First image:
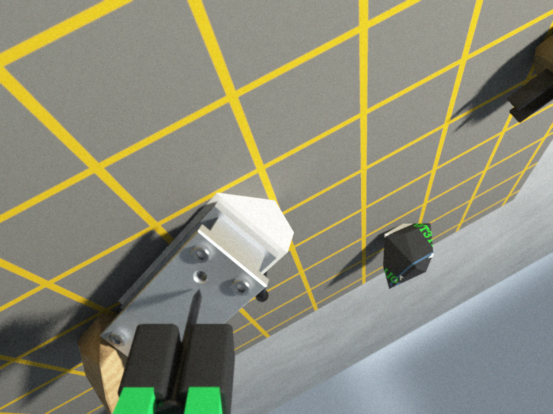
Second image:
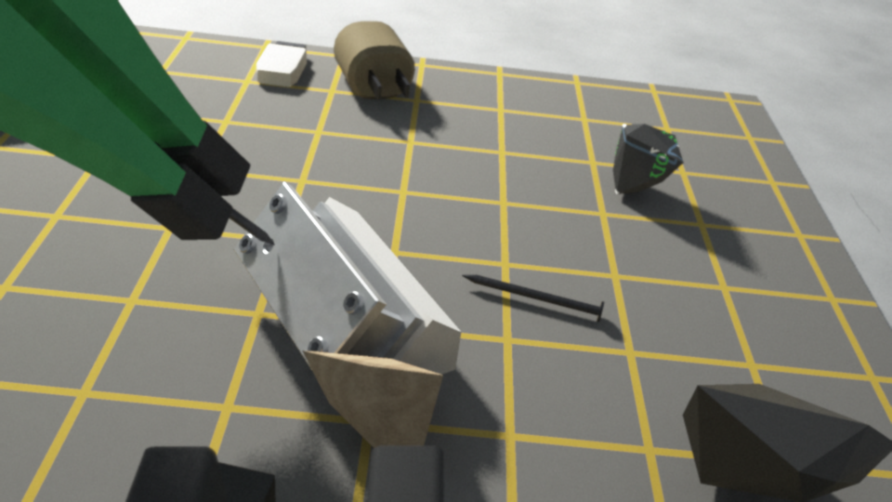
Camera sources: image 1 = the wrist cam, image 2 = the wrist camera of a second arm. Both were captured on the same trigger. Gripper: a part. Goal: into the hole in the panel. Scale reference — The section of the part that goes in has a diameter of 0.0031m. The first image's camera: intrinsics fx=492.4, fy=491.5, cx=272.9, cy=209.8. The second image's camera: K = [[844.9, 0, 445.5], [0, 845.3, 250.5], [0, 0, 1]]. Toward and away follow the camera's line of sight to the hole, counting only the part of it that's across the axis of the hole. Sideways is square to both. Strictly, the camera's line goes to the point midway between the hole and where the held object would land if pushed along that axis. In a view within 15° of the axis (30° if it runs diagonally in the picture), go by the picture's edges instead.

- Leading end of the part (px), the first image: (199, 289)
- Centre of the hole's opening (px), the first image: (200, 277)
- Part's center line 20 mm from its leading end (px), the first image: (189, 332)
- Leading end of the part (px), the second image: (274, 244)
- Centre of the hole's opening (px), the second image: (268, 245)
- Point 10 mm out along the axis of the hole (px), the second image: (242, 234)
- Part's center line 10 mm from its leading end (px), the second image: (250, 227)
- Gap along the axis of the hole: 1.1 mm
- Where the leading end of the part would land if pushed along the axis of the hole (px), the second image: (277, 245)
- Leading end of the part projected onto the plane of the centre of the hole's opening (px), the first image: (200, 287)
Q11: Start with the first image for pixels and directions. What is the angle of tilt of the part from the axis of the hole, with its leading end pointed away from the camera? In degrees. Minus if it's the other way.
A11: 5
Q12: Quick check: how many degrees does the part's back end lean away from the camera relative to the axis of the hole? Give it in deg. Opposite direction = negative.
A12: -5
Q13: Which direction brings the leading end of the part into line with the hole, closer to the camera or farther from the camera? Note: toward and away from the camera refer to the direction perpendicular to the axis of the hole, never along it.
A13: Closer
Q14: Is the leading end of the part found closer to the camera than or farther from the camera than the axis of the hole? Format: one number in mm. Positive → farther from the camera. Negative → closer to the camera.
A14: 3.6
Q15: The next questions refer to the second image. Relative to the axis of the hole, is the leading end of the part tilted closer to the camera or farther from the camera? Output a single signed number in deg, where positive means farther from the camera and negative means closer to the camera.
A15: -4
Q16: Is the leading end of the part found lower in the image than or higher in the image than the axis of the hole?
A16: Higher
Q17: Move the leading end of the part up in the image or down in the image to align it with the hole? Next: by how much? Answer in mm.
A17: 1.1 mm down
